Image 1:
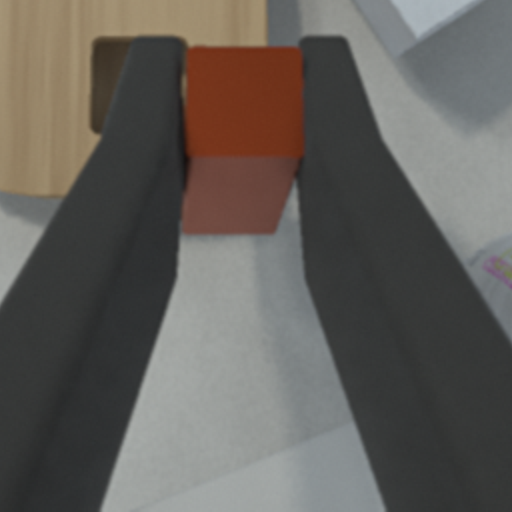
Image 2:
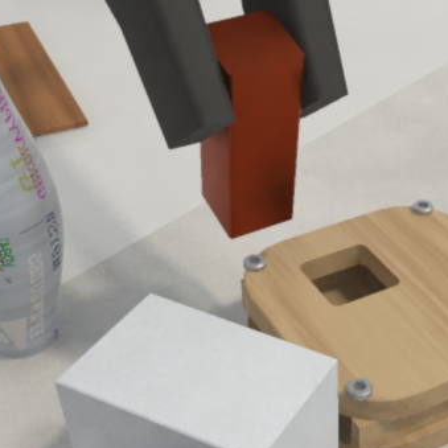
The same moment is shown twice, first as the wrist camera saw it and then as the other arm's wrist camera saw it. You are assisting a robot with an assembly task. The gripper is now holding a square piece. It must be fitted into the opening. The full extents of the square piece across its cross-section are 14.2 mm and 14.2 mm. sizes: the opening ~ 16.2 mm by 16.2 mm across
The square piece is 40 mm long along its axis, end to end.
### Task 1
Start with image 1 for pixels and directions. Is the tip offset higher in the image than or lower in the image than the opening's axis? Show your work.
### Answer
Tip at (228, 187), opening at (139, 85)
Gap along the axis ≈ 11.8 mm
Pushed straight in, it lands at (227, 190)
Its miss has a component of 104.7 px toward the bottom of the picture
Scale that way ≈ 6.25 px/mm
Offset = 104.7 / 6.25 = 16.8 mm
So: lower
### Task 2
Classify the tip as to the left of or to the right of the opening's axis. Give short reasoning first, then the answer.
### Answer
Tip at (228, 187), opening at (139, 85)
Gap along the axis ≈ 11.8 mm
Pushed straight in, it lands at (227, 190)
Its miss has a component of 88.9 px to the right
Scale that way ≈ 6.16 px/mm
Offset = 88.9 / 6.16 = 14.4 mm
So: right
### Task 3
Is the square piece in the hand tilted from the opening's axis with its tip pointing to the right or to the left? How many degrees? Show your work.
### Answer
Tip at (228, 187)
30 mm back along its center line: (240, 126)
If it were straight, that would be at (234, 180)
The difference has a component of 6.1 px to the right
At about 7.78 px/mm, that's 6.1 / 7.78 = 0.8 mm
Its rear end leans asin(0.8 / 30) = 2° that way, so its tip points to the left
So: left, 2°
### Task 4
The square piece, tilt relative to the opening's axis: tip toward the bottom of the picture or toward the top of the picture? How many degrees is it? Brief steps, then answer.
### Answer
Tip at (228, 187)
30 mm back along its center line: (240, 126)
If it were straight, that would be at (234, 180)
The difference has a component of 54.4 px toward the top of the picture
At about 7.92 px/mm, that's 54.4 / 7.92 = 6.9 mm
Its rear end leans asin(6.9 / 30) = 13° that way, so its tip points toward the bottom of the picture
So: down, 13°
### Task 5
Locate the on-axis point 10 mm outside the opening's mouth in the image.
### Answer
(136, 77)
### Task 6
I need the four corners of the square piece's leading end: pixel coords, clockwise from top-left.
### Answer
(182, 141), (274, 142), (277, 235), (181, 235)
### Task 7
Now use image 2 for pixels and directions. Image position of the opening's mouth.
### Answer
(349, 274)
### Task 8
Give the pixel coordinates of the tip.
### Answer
(247, 205)
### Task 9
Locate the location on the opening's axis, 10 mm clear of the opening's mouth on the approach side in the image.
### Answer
(349, 234)
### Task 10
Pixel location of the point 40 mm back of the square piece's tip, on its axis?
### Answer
(250, 43)
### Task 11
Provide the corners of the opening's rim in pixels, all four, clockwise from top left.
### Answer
(296, 265), (362, 242), (403, 283), (334, 308)
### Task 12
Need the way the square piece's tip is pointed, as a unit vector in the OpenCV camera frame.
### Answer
[-0.13, 0.60, 0.79]
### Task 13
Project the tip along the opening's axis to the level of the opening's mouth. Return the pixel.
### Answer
(250, 252)
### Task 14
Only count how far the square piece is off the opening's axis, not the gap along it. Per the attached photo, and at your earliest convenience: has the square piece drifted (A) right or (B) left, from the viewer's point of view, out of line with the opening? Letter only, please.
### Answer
B
